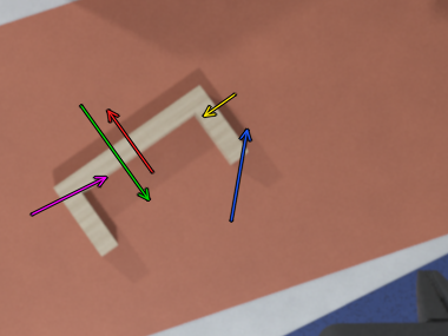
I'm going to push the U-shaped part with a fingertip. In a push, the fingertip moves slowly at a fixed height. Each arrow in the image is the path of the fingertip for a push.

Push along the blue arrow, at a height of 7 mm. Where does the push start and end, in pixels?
From (231, 220) to (247, 130)

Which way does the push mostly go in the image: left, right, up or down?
up

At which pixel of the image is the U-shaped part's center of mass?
(142, 159)

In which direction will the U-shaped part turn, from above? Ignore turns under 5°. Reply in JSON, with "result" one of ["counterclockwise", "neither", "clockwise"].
{"result": "counterclockwise"}
